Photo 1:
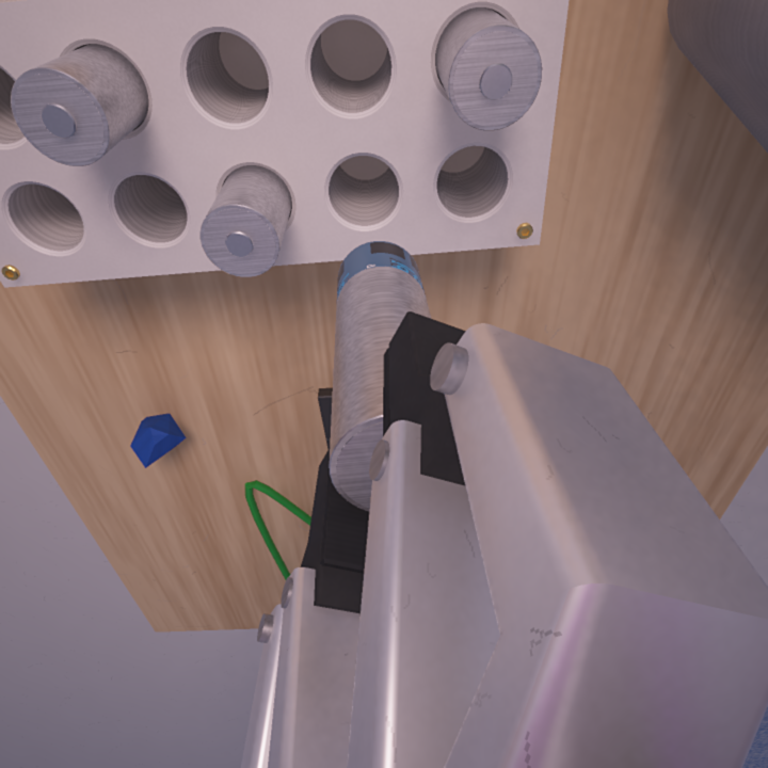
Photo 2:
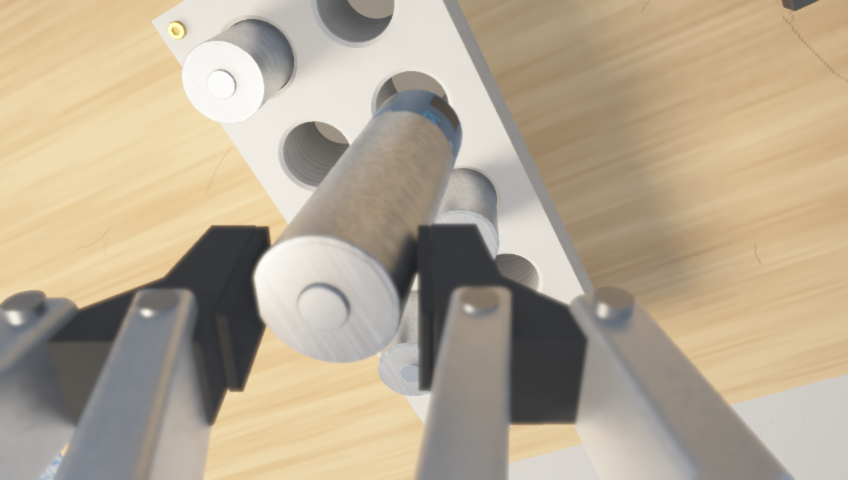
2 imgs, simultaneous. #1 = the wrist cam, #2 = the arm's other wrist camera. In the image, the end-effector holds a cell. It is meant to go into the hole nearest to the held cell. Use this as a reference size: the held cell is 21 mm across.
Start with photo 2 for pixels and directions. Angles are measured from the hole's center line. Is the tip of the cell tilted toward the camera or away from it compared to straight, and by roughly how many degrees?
Toward the camera, 2°
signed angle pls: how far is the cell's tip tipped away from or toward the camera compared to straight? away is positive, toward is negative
-2°
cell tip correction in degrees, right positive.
-6
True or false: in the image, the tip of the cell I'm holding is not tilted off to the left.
True
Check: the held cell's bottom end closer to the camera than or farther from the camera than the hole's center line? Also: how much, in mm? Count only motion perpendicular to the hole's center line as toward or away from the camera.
closer, 7.3 mm
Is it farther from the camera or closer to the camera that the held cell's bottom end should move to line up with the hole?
farther
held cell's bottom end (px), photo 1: (378, 280)
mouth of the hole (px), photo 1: (363, 193)
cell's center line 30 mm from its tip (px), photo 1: (384, 337)
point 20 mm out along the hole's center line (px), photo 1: (363, 221)
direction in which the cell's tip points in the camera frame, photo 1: [-0.06, -0.57, 0.82]
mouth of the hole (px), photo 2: (412, 109)
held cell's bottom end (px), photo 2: (417, 133)
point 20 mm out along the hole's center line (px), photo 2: (405, 131)
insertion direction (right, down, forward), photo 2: [0.08, -0.46, 0.88]
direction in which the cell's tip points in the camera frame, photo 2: [0.18, -0.47, 0.87]
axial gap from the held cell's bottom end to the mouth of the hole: 40.6 mm
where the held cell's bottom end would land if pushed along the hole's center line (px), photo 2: (428, 87)
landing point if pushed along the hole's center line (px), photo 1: (377, 215)
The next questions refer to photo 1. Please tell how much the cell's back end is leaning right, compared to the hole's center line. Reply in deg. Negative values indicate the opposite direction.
2
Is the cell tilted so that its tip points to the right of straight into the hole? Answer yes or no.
no
